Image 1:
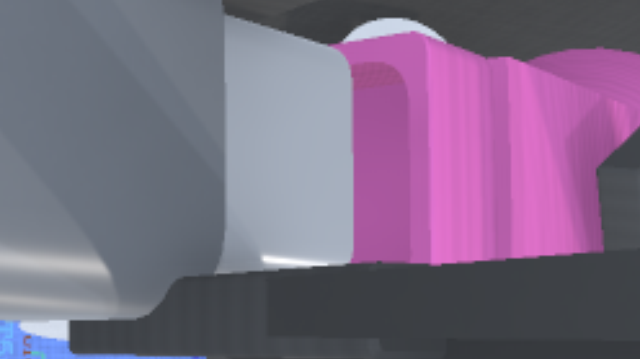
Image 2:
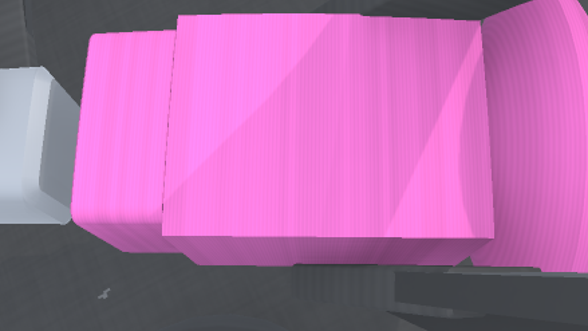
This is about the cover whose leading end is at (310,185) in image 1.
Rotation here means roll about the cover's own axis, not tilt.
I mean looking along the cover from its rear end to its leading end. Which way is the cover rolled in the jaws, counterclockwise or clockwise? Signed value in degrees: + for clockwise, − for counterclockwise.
9

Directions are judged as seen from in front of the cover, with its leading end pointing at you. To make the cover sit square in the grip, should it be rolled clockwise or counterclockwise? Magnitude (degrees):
clockwise, 9°
